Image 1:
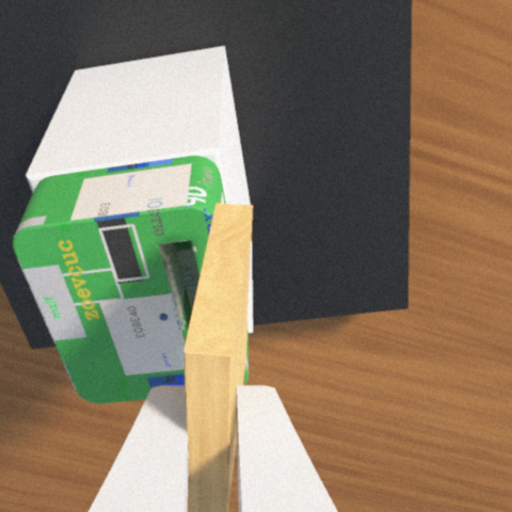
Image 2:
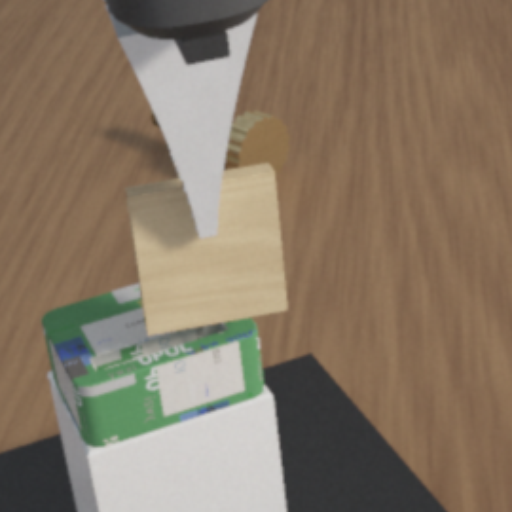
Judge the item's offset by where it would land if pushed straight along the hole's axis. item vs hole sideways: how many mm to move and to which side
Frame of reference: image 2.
17.1 mm, left
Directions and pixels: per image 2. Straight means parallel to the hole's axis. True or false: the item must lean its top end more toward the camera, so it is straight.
True
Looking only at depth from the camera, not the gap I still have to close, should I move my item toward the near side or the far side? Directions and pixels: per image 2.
Toward the far side.
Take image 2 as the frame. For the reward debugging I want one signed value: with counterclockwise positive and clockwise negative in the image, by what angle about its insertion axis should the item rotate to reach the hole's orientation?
10°
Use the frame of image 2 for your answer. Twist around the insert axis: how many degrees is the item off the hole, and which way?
10°, clockwise
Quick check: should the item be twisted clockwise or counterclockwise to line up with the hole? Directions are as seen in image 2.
counterclockwise
